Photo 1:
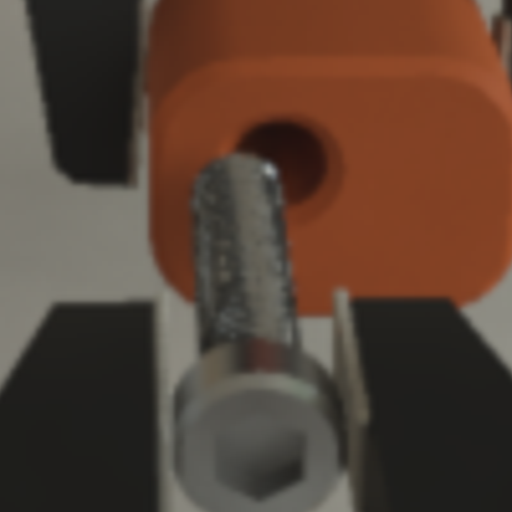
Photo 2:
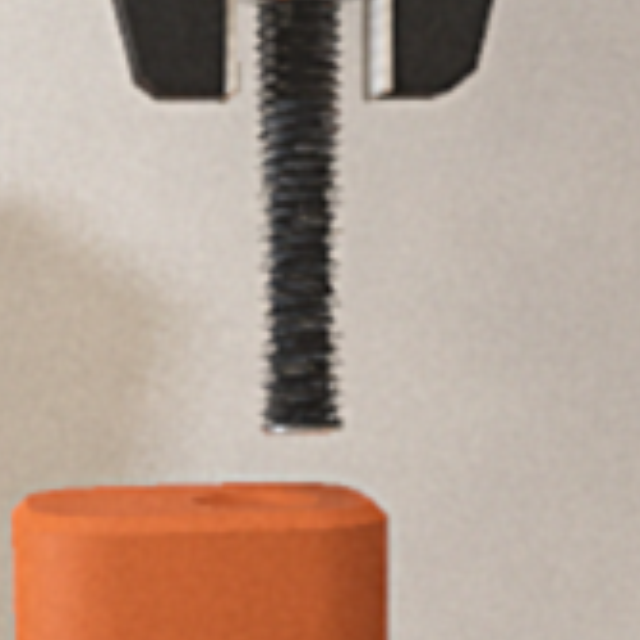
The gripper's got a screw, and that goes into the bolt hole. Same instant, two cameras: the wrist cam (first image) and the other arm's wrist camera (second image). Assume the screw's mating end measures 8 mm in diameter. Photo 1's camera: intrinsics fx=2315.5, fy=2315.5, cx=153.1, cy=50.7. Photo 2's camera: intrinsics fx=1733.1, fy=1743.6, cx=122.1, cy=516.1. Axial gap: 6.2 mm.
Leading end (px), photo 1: (235, 193)
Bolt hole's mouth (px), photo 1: (279, 171)
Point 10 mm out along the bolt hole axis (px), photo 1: (286, 219)
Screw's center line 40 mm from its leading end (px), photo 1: (257, 431)
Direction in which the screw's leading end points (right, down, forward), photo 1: [-0.01, -0.36, 0.93]
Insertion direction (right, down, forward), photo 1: [-0.01, -0.36, 0.93]
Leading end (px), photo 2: (301, 430)
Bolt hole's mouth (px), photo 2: (254, 499)
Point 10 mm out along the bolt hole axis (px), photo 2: (253, 389)
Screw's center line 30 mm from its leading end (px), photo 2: (298, 89)
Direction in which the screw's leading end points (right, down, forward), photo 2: [0.02, 0.99, 0.13]
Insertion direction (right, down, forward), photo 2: [0.02, 0.99, 0.13]
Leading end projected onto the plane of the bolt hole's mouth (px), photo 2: (301, 499)
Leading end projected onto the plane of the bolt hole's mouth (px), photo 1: (232, 164)

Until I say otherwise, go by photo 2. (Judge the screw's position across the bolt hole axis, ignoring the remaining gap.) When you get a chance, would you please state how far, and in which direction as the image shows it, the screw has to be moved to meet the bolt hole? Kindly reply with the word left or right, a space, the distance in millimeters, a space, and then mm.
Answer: left 4 mm

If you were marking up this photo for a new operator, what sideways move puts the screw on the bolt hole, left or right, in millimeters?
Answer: Left, 4 mm

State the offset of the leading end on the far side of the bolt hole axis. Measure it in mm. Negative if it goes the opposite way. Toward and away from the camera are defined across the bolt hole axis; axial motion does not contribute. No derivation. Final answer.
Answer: 0

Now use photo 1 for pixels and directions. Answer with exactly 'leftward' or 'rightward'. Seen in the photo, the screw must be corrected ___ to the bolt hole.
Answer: rightward

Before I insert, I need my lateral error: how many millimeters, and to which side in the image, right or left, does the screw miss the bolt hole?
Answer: 4 mm, left
